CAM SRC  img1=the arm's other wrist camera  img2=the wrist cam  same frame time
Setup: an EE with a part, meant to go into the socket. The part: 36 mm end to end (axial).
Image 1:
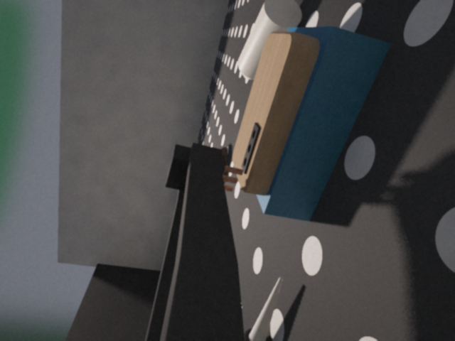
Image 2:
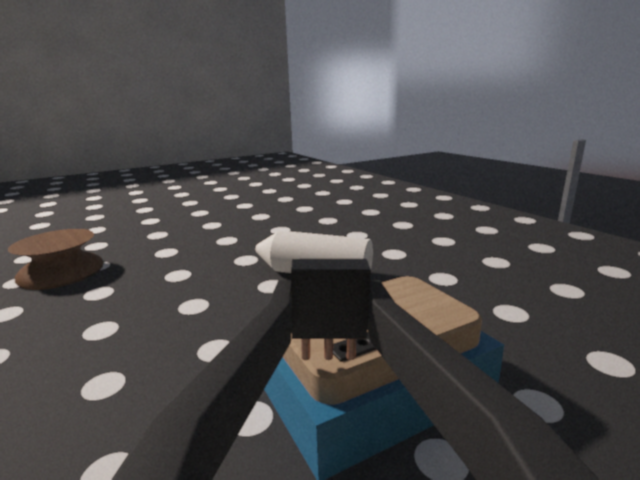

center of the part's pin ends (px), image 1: (237, 181)
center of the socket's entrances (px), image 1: (249, 148)
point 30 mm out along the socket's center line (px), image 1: (192, 136)
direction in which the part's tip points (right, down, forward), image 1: [0.96, 0.21, 0.21]
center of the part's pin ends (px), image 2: (328, 357)
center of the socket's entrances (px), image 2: (363, 341)
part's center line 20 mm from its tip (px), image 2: (329, 307)
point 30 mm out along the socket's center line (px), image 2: (363, 270)
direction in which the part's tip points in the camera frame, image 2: [0.00, 0.94, 0.34]
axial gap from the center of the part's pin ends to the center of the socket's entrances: 2.4 mm
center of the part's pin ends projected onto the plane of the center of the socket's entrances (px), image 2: (328, 363)
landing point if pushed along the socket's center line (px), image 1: (241, 181)

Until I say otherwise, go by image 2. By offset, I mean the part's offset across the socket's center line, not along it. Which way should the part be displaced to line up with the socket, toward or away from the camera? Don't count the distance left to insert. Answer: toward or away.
away

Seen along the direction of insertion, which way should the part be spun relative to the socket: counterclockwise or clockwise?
It should be spun counterclockwise.

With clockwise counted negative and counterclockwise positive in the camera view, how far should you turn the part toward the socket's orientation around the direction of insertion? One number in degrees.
+26°

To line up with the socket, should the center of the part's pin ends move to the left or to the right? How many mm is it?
12.7 mm right

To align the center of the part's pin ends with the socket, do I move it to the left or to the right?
right

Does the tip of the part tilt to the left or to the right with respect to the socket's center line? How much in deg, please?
2° left

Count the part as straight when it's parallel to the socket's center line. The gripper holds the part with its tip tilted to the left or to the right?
The tip is tilted to the left.

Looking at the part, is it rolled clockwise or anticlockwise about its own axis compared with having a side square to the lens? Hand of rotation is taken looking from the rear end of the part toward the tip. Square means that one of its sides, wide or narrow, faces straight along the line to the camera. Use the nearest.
anticlockwise
